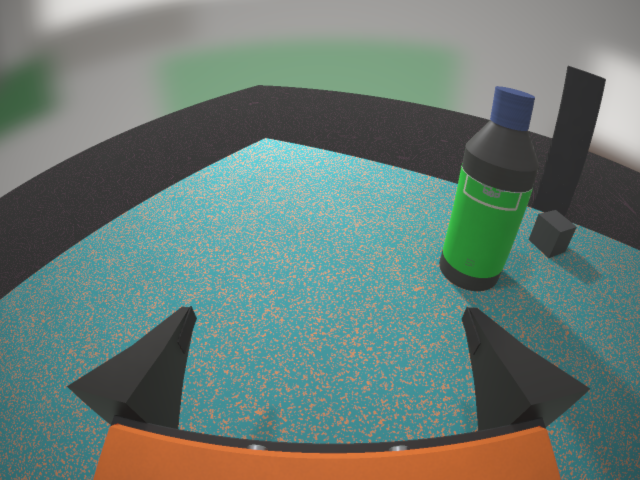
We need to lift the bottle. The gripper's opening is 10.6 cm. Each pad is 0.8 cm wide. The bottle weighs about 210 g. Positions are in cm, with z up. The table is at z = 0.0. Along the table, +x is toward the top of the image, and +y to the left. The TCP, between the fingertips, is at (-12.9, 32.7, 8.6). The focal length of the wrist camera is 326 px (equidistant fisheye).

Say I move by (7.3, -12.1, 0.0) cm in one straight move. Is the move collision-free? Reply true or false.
true
